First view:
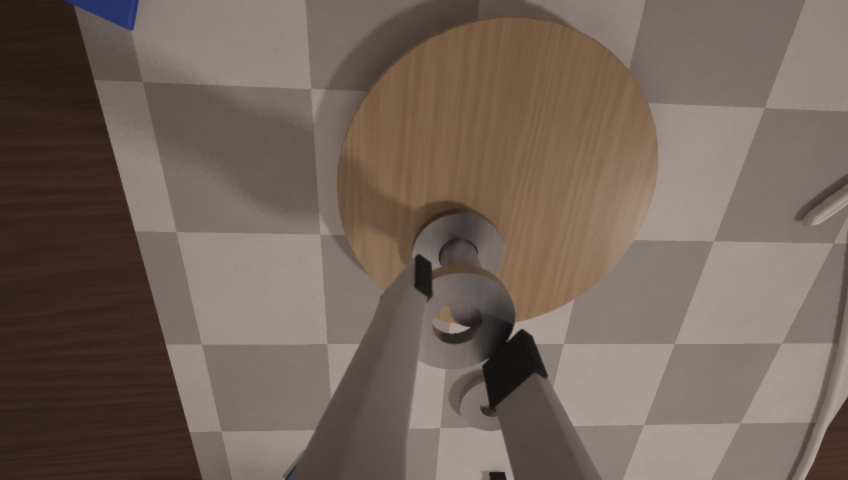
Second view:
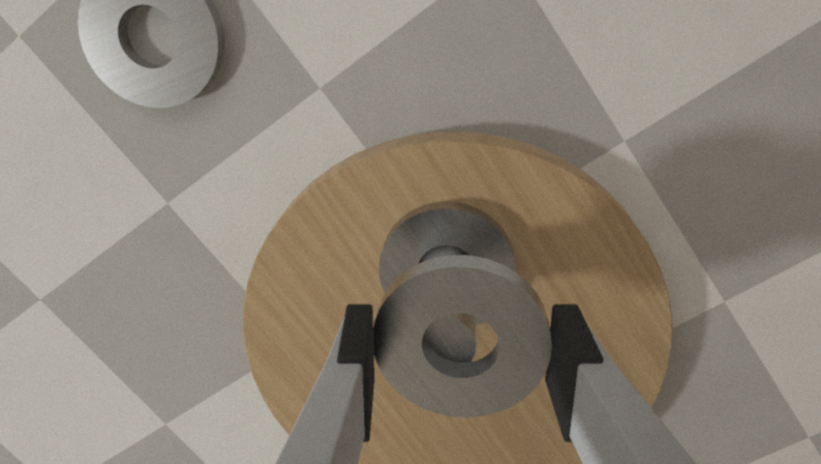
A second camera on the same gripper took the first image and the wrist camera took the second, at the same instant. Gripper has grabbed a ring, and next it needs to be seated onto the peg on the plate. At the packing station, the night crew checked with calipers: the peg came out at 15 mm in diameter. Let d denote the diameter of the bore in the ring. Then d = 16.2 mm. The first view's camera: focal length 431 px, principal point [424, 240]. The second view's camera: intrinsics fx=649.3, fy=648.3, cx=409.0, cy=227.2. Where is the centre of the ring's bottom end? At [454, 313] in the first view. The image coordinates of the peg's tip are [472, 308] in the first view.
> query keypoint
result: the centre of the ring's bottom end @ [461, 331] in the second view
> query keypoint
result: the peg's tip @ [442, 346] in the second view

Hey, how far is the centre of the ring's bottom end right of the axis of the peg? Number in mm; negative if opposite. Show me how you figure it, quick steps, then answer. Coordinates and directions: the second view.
Leading end at [461, 331], peg at [442, 346]
Gap along the axis ≈ 0.9 mm
Pushed straight on, it lands at [461, 329]
Its miss has a component of 18.7 px right
Scale that way ≈ 4.58 px/mm
Offset = 18.7 / 4.58 = 4.1 mm
Final answer: 4.1
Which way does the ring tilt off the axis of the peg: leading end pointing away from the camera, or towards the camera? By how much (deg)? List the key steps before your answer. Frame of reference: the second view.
Leading end at [461, 331]
10 mm back along its center line: [459, 358]
If it were straight, that would be at [461, 357]
The difference has a component of 1.0 px away from the camera
At about 4.17 px/mm, that's 1.0 / 4.17 = 0.2 mm
Its rear end leans asin(0.2 / 10) = 1° that way, so its leading end points towards the camera
Final answer: towards, 1°
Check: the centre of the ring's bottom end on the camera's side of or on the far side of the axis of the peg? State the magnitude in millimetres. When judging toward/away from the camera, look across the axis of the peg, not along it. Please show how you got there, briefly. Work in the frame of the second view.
The second view: leading end at [461, 331], peg at [442, 346]
The first view: leading end at [454, 313], peg at [472, 308]
Let g be the gap along the axis, d the offset away from the second view's camera, and s the offset to the right in the second view
s ≈ 4.1 mm
In the second view it looks -3.4 mm out along the axis: 0.55 g + 0.84 d - 0.02 s = -3.4
In the first view it looks 0.0 mm out along the axis: 0.59 g - 0.47 d - 0.66 s = 0.0
Solving: g = 0.9 mm, d = -4.6 mm
Final answer: camera's side, 4.6 mm
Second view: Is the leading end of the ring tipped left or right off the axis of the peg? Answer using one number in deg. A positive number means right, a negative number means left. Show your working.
Leading end at [461, 331]
10 mm back along its center line: [459, 358]
If it were straight, that would be at [461, 357]
The difference has a component of 1.6 px left
At about 4.97 px/mm, that's 1.6 / 4.97 = 0.3 mm
Its rear end leans asin(0.3 / 10) = 2° that way, so its leading end points right
Final answer: 2
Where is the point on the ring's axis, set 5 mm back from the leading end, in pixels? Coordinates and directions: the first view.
[457, 322]
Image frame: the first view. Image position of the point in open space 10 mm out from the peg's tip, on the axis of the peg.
[478, 327]
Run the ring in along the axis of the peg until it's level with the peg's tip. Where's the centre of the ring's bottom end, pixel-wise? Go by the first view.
[454, 311]
